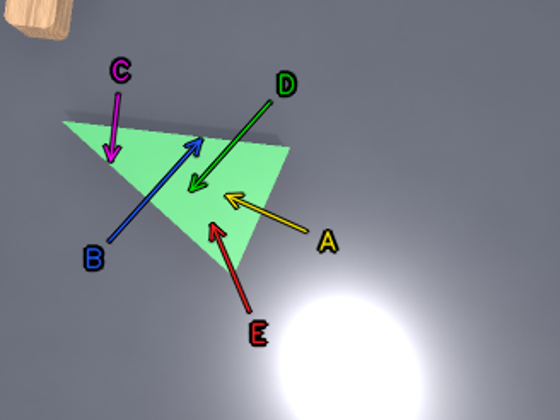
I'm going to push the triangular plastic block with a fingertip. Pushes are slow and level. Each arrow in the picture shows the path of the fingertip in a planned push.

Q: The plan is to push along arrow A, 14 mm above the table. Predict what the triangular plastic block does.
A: It slides along with almost no turn.
